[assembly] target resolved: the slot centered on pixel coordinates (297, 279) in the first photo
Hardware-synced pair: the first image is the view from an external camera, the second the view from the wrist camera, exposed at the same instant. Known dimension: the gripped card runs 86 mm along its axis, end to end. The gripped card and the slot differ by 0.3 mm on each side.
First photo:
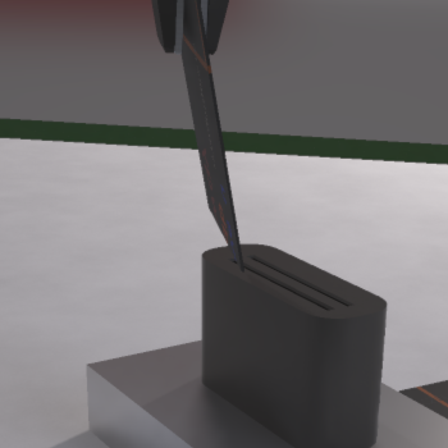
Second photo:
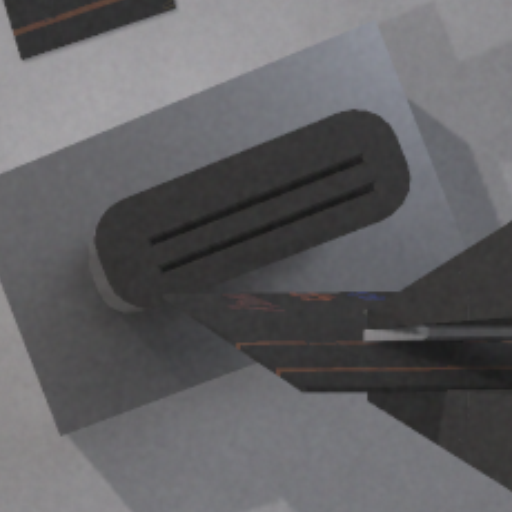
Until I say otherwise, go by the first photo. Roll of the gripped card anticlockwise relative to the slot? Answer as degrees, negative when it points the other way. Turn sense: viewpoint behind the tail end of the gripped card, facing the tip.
-21
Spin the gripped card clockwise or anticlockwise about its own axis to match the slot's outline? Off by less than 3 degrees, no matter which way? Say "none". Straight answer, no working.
anticlockwise
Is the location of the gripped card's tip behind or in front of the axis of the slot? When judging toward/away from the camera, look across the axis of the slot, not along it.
in front
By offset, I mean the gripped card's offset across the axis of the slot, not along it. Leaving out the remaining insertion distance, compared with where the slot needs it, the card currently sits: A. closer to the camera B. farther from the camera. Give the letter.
A
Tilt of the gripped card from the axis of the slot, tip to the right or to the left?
right
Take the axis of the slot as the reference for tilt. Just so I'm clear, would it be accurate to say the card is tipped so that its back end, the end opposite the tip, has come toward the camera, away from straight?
Yes
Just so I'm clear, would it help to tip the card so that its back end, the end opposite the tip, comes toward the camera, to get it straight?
No
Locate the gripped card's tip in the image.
(225, 237)
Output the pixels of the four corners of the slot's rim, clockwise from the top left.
(250, 257), (254, 256), (350, 303), (346, 304)
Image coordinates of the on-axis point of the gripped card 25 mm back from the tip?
(212, 159)
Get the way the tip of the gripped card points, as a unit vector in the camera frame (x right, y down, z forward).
[0.11, 0.85, 0.52]
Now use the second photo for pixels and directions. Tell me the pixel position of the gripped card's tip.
(280, 294)
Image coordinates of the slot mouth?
(256, 201)
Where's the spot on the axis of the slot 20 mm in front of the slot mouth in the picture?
(278, 186)
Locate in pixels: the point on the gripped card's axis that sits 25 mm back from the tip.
(324, 311)
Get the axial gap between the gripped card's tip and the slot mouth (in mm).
14.9
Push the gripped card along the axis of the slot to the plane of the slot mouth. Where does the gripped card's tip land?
(263, 297)
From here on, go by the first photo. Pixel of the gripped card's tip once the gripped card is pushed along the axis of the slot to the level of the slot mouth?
(224, 284)
